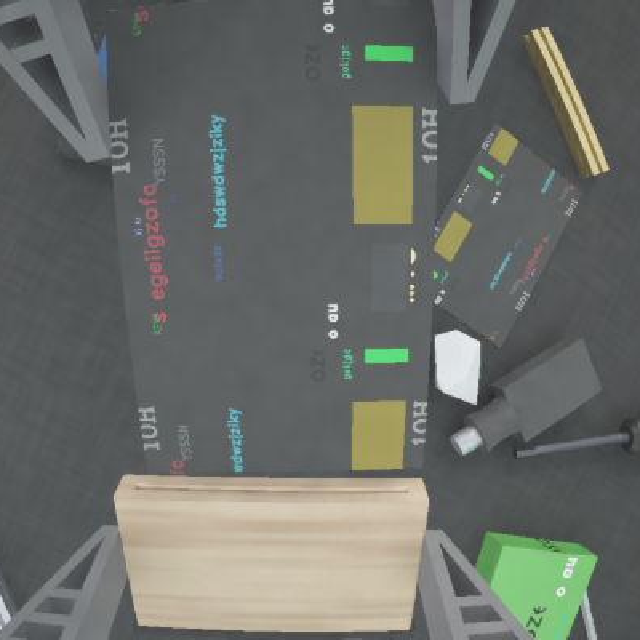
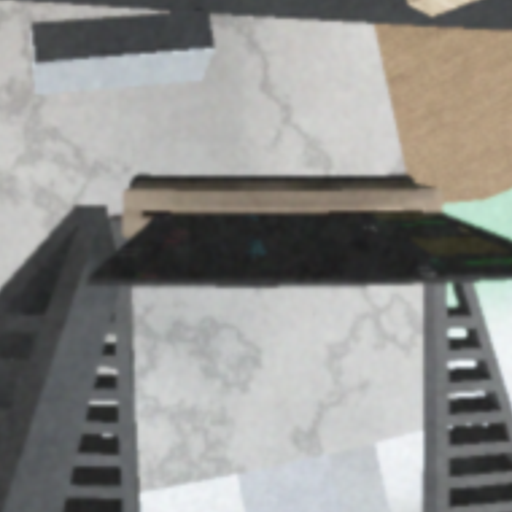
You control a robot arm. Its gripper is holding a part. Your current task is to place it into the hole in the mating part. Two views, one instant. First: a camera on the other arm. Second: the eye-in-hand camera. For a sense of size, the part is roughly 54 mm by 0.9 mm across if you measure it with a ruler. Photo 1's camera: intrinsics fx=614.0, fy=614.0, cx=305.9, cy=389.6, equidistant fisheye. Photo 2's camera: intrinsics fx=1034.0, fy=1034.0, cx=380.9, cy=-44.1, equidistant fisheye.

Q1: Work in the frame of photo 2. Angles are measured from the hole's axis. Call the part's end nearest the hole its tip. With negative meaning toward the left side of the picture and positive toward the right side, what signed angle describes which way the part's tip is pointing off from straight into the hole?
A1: +2°
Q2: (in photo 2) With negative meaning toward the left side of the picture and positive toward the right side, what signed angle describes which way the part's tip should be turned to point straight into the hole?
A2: -2°
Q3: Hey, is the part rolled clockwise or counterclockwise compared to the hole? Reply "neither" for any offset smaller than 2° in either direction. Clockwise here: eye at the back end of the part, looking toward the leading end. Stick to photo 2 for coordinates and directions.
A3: neither
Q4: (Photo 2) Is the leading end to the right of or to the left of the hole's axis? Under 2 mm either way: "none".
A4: right
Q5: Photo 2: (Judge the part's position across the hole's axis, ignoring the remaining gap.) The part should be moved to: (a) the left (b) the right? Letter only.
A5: a
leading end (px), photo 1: (284, 471)
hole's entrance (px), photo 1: (270, 490)
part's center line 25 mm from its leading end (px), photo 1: (279, 349)
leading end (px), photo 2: (301, 216)
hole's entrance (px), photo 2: (284, 214)
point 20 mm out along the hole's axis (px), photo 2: (292, 223)
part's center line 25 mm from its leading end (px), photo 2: (309, 228)
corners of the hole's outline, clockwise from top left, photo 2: (148, 210), (418, 209), (418, 215), (148, 217)
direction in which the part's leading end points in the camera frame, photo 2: [-0.13, 0.17, 0.98]
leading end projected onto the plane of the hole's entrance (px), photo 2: (299, 214)
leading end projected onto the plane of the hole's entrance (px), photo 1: (284, 490)
